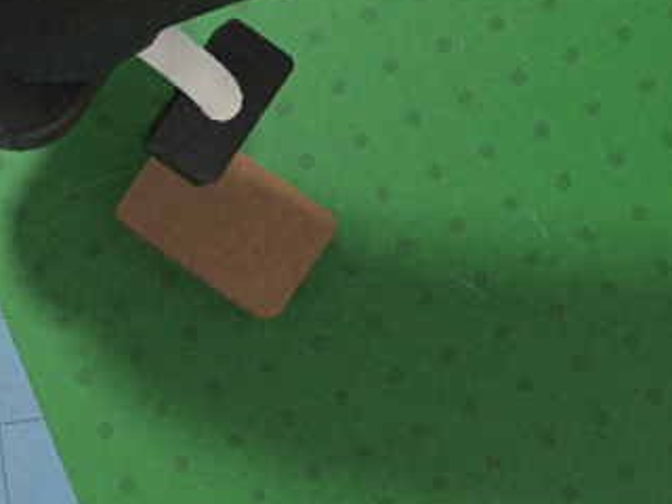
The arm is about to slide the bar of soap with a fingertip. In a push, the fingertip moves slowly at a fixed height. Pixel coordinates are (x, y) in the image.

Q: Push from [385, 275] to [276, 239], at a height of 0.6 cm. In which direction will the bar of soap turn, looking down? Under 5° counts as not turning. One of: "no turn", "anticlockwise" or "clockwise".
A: no turn
